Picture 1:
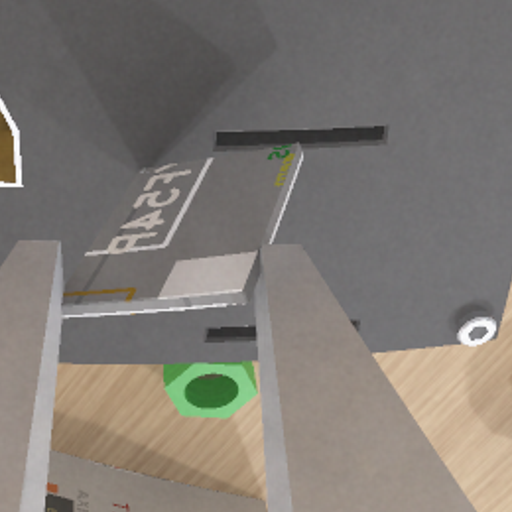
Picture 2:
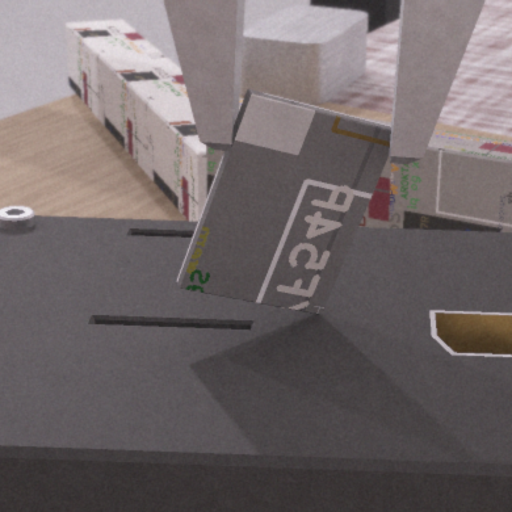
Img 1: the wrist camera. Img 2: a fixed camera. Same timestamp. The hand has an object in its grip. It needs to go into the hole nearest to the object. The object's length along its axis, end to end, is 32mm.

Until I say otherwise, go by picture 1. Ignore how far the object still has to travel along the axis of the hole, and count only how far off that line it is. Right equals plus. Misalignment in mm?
-12 mm
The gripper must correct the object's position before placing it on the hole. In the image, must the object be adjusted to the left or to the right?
To the right
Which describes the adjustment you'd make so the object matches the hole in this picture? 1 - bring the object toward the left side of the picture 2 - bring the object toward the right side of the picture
2
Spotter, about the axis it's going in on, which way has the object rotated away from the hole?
Counterclockwise
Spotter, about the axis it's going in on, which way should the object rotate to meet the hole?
Clockwise
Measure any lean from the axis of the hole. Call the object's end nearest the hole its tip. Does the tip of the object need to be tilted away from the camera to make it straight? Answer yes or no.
no
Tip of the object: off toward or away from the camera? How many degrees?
Away, 6°
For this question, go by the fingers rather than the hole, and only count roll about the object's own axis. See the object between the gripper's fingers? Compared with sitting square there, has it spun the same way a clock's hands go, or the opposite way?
It has spun the opposite way to a clock's hands, by 22°.
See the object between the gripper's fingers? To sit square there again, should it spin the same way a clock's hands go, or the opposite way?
It should spin the same way as a clock's hands, by 22°.
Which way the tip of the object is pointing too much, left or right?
It points too much to the right.
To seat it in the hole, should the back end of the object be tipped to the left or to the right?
right
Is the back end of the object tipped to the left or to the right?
left
